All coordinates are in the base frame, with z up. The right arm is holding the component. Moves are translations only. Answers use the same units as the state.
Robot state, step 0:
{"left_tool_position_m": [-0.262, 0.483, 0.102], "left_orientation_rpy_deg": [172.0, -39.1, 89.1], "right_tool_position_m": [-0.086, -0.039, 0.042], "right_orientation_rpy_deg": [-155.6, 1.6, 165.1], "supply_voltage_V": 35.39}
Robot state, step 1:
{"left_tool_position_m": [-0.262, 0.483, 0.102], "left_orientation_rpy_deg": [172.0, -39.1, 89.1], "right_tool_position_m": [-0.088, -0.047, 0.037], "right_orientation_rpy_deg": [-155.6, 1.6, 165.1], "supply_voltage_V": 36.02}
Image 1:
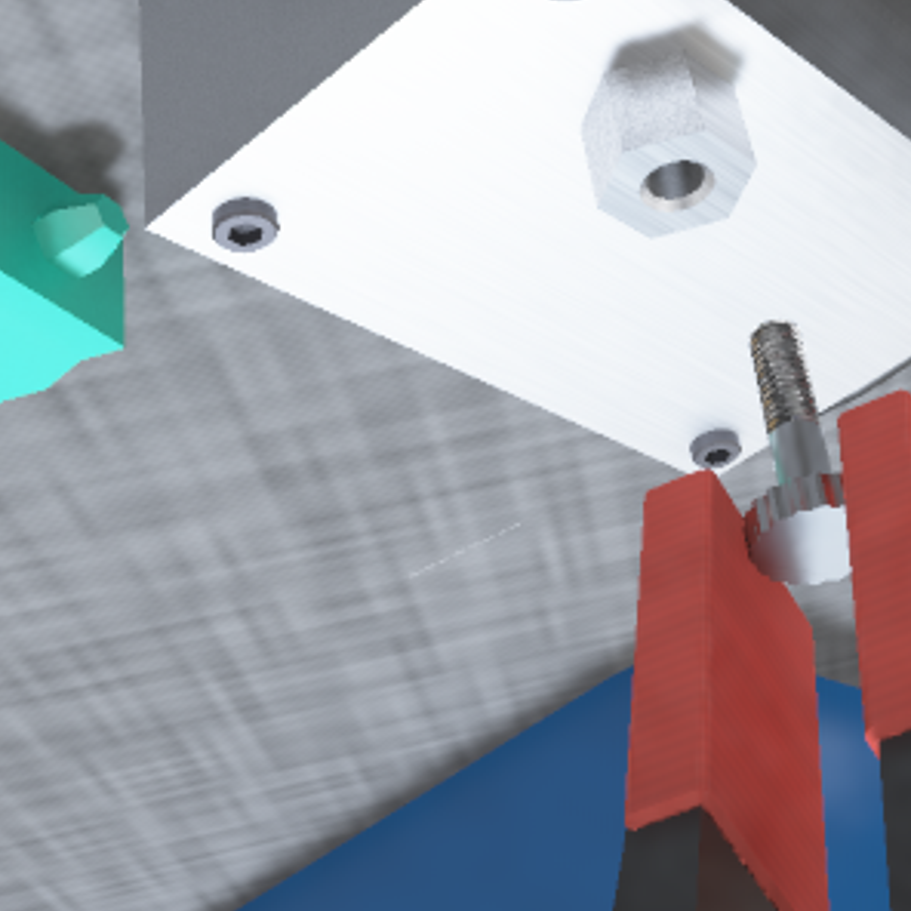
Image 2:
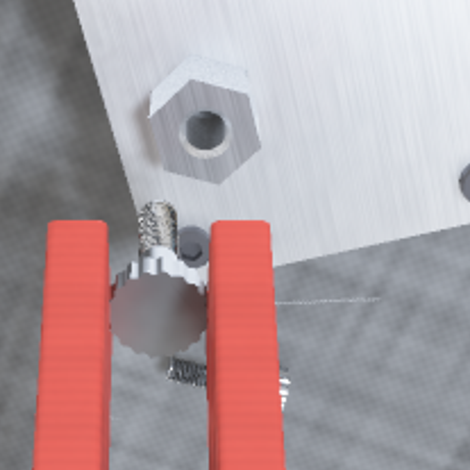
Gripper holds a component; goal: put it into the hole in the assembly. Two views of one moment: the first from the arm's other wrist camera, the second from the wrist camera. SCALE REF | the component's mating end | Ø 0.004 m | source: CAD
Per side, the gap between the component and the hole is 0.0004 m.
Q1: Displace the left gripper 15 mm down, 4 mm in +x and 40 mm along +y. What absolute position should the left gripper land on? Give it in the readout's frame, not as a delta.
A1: [-0.258, 0.523, 0.087]

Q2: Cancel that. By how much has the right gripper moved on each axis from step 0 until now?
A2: [-0.002, -0.008, -0.005]

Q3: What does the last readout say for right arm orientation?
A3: [-155.6, 1.6, 165.1]
